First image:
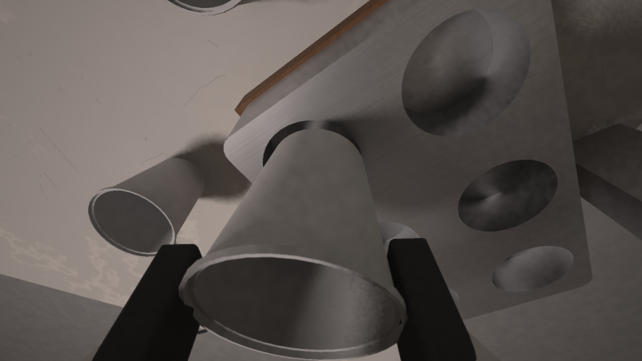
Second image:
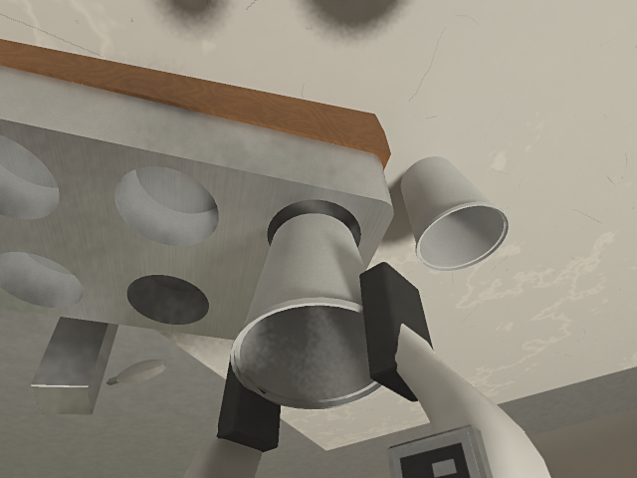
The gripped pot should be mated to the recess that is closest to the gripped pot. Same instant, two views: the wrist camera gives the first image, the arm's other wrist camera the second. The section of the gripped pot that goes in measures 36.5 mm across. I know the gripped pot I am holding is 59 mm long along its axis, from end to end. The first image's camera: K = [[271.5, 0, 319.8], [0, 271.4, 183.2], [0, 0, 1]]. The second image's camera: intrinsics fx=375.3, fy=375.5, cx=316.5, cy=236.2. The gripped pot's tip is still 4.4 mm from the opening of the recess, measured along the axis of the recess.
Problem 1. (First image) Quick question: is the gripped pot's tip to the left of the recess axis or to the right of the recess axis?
Right

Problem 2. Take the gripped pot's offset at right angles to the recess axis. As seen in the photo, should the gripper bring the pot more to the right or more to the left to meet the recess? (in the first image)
It should bring it more to the left.

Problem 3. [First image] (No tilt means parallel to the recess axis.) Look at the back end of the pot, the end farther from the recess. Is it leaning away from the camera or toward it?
Away

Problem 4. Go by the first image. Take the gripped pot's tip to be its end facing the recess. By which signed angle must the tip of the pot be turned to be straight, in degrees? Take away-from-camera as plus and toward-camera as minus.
+5°

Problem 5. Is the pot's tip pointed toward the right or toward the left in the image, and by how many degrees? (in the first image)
Toward the right, 5°

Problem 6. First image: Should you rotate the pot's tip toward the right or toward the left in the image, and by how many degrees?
Toward the left, 5°

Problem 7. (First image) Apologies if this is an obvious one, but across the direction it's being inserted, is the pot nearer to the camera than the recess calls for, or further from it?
nearer

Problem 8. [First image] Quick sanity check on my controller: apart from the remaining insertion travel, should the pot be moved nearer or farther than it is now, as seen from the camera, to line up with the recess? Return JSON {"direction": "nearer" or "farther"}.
{"direction": "farther"}
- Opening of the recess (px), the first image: [312, 167]
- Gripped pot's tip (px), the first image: [317, 169]
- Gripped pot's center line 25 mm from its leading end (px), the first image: [309, 215]
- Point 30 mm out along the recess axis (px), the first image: [310, 217]
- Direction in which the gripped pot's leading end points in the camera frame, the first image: [0.10, -0.64, 0.76]
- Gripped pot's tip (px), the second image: [313, 248]
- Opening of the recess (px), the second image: [314, 237]
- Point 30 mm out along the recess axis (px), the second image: [314, 290]
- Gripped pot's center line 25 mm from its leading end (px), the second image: [314, 288]
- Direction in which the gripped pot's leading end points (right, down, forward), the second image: [-0.02, -0.58, 0.82]
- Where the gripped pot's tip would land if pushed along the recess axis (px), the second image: [313, 242]
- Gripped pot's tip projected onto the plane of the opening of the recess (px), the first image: [317, 163]

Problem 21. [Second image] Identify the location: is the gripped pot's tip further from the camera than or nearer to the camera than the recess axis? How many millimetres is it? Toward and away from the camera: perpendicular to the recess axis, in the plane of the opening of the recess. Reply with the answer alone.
2.7 mm further
